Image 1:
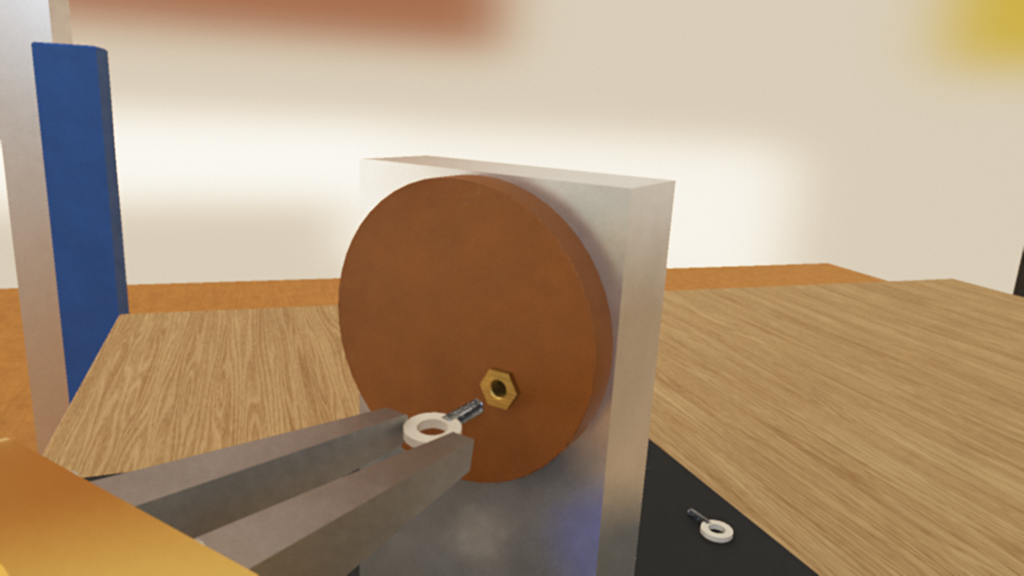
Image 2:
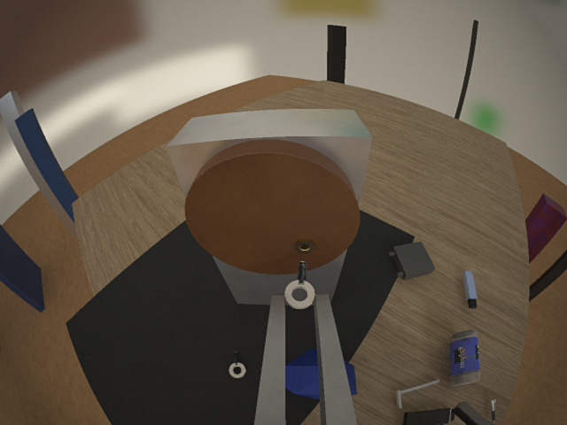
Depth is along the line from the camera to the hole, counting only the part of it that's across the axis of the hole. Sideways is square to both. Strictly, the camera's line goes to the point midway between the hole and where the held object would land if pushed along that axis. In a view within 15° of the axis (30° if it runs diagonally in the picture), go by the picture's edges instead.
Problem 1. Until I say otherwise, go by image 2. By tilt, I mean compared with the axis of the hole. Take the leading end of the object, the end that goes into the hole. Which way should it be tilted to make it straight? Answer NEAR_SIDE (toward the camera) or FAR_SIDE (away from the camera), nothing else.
FAR_SIDE
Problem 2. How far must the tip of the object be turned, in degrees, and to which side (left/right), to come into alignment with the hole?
6.5 degrees, left
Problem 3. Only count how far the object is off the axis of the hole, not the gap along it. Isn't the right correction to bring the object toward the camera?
Yes
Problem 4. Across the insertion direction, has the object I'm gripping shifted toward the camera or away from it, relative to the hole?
It has shifted away from the camera.
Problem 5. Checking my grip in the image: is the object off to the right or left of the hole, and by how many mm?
Left, 1.2 mm
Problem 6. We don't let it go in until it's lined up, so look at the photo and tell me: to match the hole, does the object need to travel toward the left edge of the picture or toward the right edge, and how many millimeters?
Toward the right edge, 1.2 mm
